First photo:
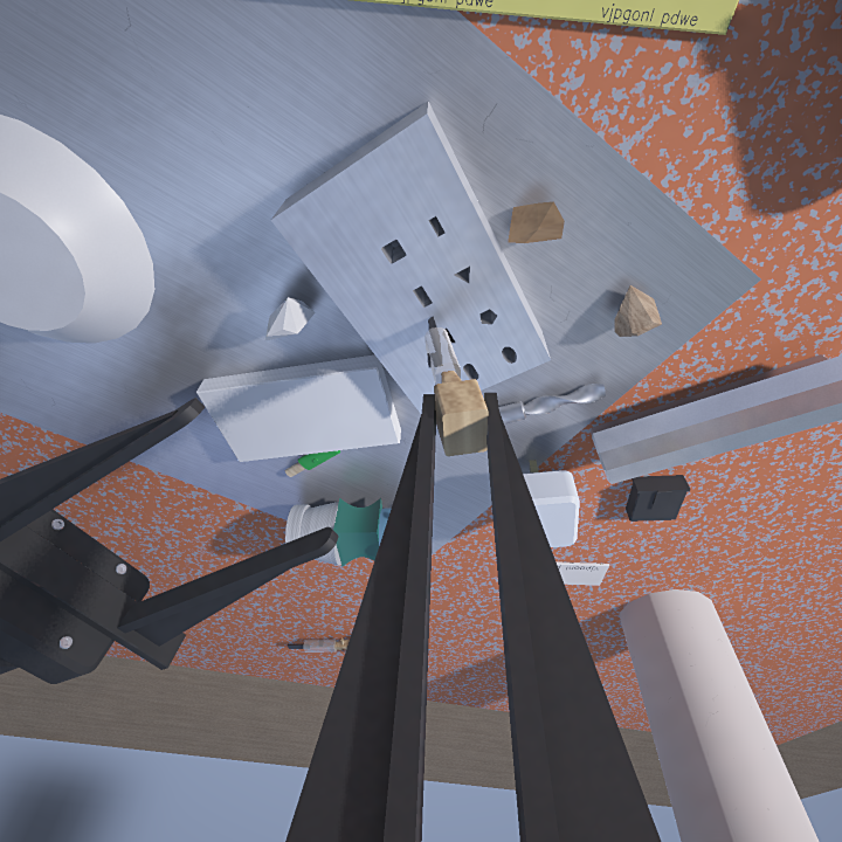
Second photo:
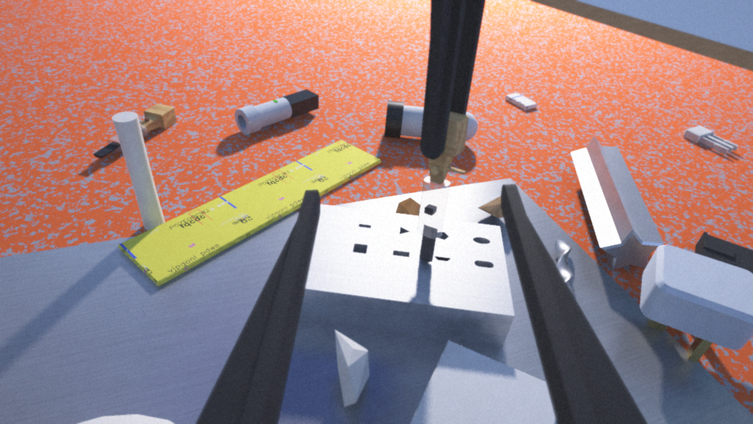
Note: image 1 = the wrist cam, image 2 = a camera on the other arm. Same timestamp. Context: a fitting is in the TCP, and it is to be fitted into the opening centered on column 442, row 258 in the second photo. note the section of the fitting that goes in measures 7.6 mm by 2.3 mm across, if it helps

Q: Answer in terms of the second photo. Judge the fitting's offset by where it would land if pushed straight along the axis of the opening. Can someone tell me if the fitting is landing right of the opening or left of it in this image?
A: It's landing left of it.
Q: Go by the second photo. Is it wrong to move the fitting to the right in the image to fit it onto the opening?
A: No
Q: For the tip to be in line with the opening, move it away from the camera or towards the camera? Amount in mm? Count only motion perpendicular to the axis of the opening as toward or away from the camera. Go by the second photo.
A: away, 4.2 mm
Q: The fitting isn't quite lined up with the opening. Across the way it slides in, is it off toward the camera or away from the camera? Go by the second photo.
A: toward
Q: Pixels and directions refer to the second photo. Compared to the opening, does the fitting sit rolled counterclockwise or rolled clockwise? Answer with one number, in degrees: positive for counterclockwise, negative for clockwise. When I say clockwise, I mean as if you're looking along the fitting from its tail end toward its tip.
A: -26.7
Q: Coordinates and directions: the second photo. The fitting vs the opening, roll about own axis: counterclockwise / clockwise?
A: clockwise
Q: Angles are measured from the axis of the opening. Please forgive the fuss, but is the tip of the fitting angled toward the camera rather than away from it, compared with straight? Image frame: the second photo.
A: Yes
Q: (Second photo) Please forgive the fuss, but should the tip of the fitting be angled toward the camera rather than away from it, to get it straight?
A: No
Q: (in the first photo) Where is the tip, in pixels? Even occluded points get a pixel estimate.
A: x=431, y=324
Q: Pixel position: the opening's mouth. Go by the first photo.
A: x=448, y=336
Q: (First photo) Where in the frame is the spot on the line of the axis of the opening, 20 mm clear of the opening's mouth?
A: x=449, y=364
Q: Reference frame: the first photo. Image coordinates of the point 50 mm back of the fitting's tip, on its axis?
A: x=451, y=389
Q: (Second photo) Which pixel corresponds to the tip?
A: x=424, y=260
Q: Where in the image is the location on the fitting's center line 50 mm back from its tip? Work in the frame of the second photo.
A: x=439, y=167
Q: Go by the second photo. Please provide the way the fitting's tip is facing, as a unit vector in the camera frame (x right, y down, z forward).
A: [-0.08, 0.89, 0.46]
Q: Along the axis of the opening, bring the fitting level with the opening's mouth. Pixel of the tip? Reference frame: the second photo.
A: x=424, y=260
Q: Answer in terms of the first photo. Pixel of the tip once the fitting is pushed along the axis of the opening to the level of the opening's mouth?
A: x=431, y=323
